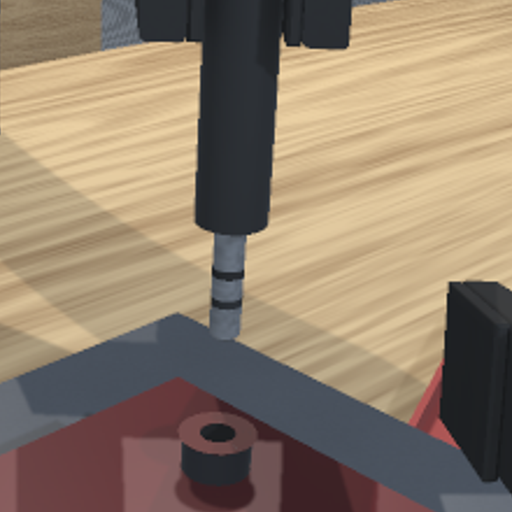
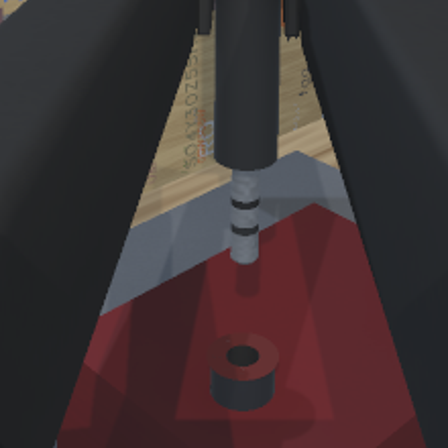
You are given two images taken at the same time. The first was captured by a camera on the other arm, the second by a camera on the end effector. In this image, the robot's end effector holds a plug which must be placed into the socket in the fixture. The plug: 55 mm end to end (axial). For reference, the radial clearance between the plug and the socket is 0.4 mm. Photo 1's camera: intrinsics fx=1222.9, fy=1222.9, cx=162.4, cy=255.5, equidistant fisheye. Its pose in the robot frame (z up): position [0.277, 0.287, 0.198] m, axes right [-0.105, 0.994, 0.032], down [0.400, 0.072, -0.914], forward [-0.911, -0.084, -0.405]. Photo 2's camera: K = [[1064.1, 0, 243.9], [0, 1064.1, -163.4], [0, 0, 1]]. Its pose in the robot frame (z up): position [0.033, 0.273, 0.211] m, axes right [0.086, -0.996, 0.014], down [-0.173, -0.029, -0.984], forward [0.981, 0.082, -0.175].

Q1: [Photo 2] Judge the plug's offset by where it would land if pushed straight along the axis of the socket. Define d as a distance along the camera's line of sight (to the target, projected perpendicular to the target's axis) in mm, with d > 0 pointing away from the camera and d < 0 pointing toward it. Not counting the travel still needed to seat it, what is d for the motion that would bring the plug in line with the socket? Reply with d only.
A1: -1
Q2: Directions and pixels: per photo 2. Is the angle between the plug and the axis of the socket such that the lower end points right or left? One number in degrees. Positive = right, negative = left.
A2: 0
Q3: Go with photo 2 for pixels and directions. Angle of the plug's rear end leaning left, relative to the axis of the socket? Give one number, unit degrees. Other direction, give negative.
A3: 0
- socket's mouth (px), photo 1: (217, 433)
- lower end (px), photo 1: (224, 336)
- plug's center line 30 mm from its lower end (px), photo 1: (239, 76)
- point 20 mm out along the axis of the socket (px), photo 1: (227, 278)
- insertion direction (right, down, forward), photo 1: [-0.03, 0.91, 0.40]
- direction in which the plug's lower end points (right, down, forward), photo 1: [-0.03, 0.91, 0.41]
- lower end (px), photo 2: (244, 259)
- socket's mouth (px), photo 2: (242, 355)
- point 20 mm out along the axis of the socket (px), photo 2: (245, 212)
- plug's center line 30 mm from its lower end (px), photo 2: (247, 32)
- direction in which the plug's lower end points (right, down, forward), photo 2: [-0.01, 0.99, 0.17]
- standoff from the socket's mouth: 13 mm
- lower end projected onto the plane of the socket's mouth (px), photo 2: (242, 352)
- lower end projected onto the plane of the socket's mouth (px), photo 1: (217, 436)
